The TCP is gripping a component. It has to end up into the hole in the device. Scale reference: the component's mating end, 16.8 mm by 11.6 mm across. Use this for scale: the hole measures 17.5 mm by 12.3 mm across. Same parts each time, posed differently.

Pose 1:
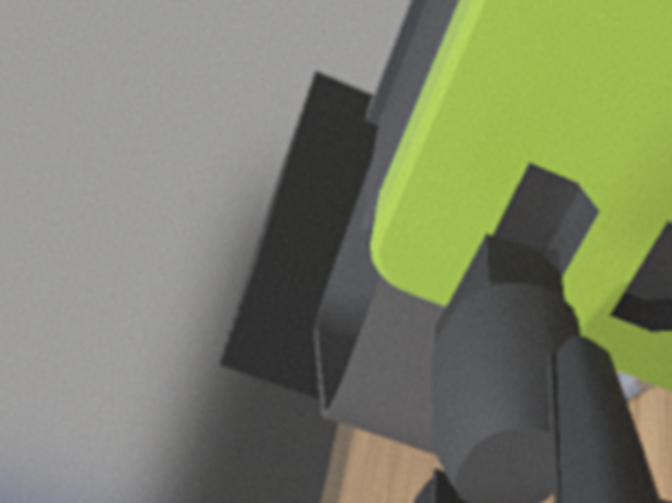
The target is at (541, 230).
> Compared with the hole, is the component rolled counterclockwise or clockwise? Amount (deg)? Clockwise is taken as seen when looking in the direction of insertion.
1 deg counterclockwise

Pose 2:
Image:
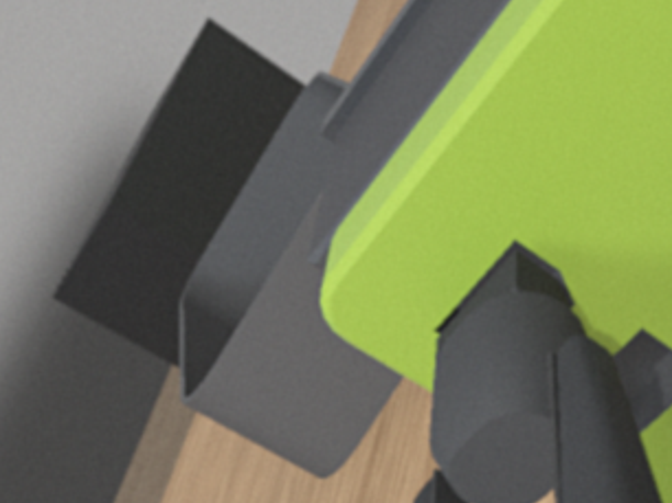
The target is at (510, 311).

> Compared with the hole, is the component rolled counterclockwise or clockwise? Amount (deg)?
0 deg

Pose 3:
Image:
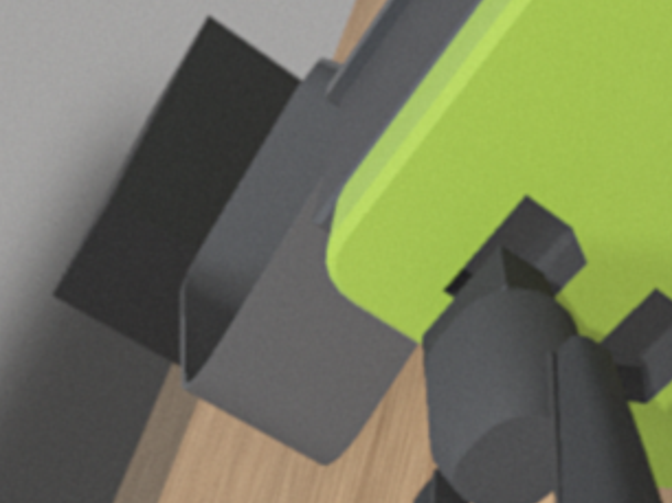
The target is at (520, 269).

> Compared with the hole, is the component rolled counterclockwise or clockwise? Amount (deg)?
0 deg

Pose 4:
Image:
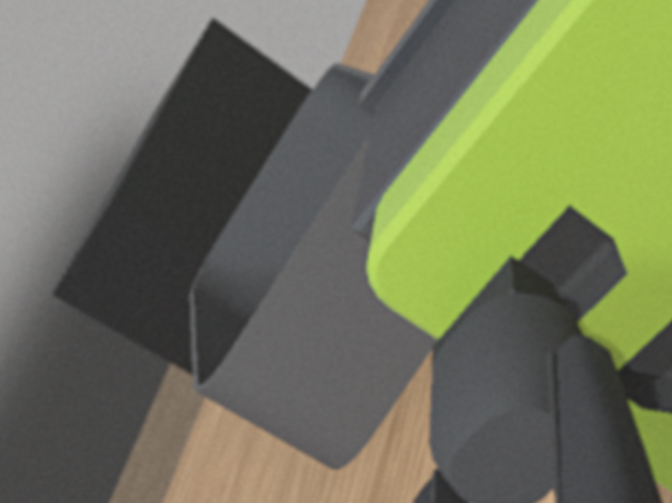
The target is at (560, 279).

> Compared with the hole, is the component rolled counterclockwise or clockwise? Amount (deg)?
1 deg counterclockwise

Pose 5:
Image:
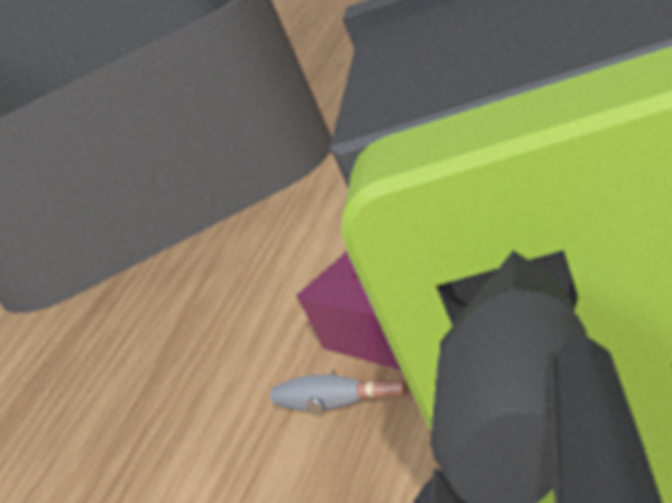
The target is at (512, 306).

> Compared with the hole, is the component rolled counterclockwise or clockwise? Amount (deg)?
38 deg counterclockwise

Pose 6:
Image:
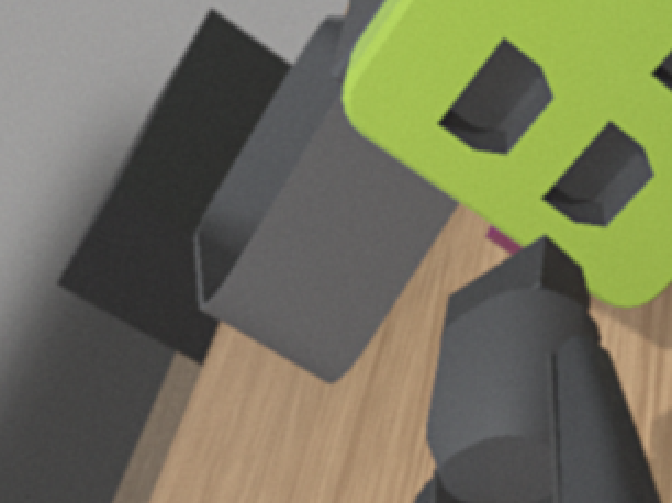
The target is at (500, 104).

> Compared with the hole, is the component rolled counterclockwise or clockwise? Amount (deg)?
9 deg clockwise

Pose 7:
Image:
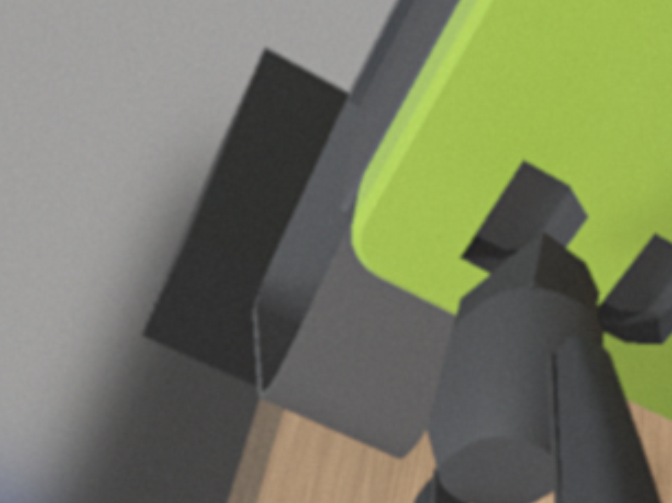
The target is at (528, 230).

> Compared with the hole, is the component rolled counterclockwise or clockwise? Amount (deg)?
9 deg clockwise

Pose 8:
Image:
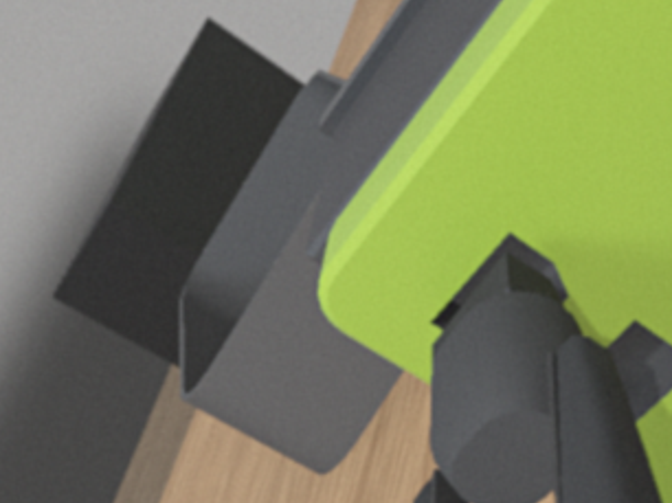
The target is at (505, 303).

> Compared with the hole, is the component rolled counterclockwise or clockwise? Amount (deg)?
2 deg counterclockwise
